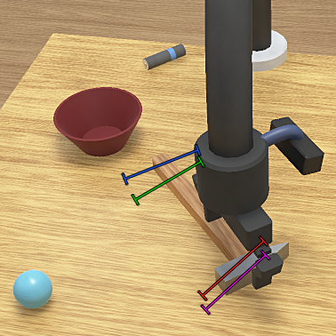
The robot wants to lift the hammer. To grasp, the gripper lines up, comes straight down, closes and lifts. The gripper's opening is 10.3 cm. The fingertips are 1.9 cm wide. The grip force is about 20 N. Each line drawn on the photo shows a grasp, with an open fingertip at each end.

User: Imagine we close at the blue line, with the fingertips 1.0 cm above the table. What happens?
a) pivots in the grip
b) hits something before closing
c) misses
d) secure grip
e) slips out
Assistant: a
